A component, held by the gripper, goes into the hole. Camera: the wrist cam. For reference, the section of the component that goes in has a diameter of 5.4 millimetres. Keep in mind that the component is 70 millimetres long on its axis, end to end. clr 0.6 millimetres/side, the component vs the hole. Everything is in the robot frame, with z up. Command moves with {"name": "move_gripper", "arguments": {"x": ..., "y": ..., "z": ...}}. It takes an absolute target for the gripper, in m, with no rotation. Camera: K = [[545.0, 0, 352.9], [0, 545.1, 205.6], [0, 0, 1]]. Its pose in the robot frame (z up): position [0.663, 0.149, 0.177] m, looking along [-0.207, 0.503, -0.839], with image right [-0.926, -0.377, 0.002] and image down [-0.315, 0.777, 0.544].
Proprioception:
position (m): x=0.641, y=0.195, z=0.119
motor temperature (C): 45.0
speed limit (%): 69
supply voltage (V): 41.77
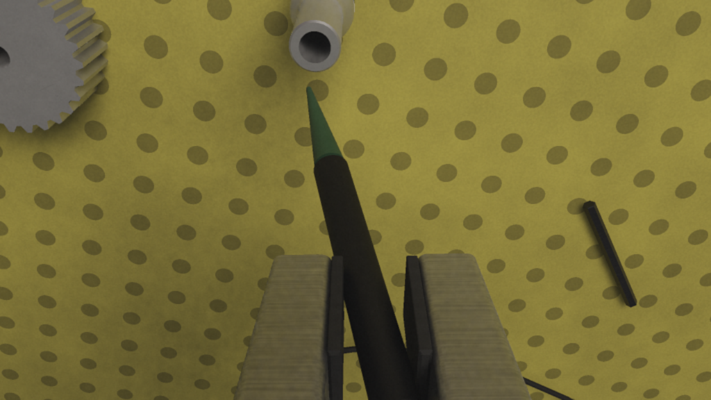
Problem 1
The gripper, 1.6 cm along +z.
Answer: {"name": "move_gripper", "arguments": {"x": 0.641, "y": 0.195, "z": 0.135}}
